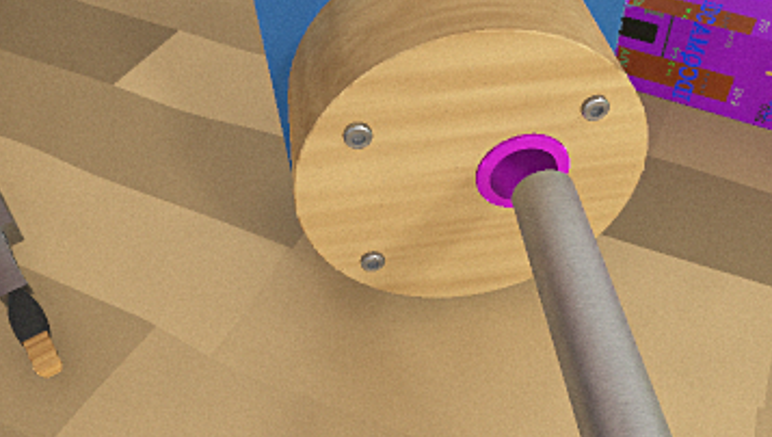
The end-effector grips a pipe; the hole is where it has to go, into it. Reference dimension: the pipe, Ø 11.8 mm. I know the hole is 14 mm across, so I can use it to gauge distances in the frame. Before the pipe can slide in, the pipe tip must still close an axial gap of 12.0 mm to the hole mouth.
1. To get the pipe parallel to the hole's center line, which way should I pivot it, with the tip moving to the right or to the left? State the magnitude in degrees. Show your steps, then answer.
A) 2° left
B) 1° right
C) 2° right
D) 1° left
Tip at (543, 194)
30 mm back along its center line: (587, 325)
If it were straight, that would be at (594, 328)
The difference has a component of 5.4 px to the left
At about 6.51 px/mm, that's 5.4 / 6.51 = 0.8 mm
Its rear end leans asin(0.8 / 30) = 2° that way, so its tip points to the right
Answer: A

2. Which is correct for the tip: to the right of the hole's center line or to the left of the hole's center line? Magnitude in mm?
2.2 mm right

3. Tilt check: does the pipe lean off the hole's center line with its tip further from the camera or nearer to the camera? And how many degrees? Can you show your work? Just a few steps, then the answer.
Tip at (543, 194)
30 mm back along its center line: (587, 325)
If it were straight, that would be at (594, 328)
The difference has a component of 4.3 px nearer to the camera
At about 3.34 px/mm, that's 4.3 / 3.34 = 1.3 mm
Its rear end leans asin(1.3 / 30) = 2° that way, so its tip points further from the camera
Answer: 2° further

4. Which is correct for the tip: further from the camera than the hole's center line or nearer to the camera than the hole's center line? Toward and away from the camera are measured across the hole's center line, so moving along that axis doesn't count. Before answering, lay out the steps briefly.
Tip at (543, 194), hole at (523, 175)
Gap along the axis ≈ 12.0 mm
Pushed straight in, it lands at (526, 151)
Its miss has a component of 20.8 px nearer to the camera
Scale that way ≈ 3.57 px/mm
Offset = 20.8 / 3.57 = 5.8 mm
Answer: nearer
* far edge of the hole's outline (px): (532, 196)
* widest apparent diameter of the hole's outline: 70 px
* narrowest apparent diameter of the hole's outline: 48 px
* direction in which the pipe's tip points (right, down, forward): [-0.13, -0.73, 0.67]
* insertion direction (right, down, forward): [-0.17, -0.74, 0.65]
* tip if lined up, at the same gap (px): (539, 217)
